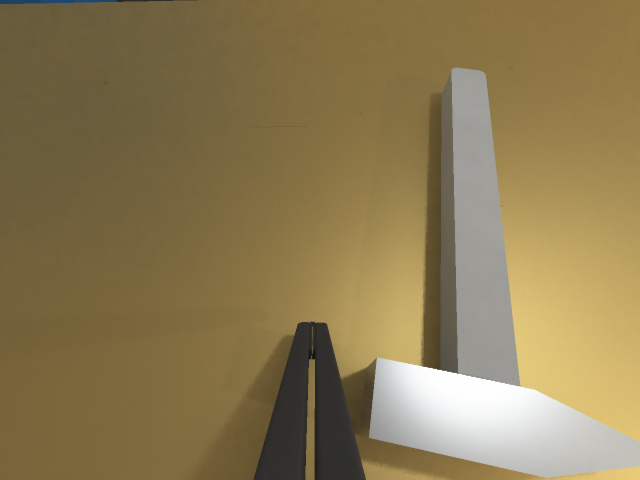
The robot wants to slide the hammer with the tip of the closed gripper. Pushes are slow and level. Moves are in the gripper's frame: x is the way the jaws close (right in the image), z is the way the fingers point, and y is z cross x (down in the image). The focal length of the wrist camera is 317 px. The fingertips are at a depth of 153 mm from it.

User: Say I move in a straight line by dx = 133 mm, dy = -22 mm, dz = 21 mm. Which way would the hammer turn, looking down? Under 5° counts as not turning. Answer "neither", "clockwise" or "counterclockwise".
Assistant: clockwise
